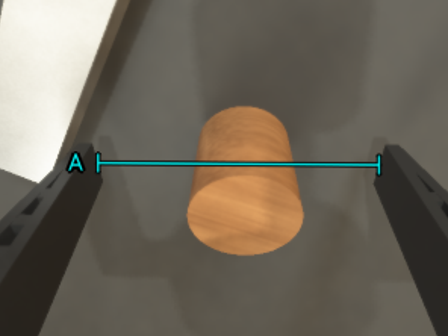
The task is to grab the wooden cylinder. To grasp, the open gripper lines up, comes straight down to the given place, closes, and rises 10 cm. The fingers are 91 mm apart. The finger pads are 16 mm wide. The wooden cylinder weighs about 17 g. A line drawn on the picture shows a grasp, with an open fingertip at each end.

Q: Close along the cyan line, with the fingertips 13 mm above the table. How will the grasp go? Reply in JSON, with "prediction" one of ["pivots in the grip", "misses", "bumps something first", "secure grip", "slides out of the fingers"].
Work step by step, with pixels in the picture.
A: Open fingertips: [98, 162] and [379, 165]
Way in: clear.
The fingers overlap it by 21 mm from their tips.
Width at the pads: 31 mm
Once gripped, the pads press on it head-on.
Weight: about 17 g
Center of mass: [243, 177], 2 mm horizontally from the middle of where it's gripped
The pads can hold that.
Answer: {"prediction": "secure grip"}
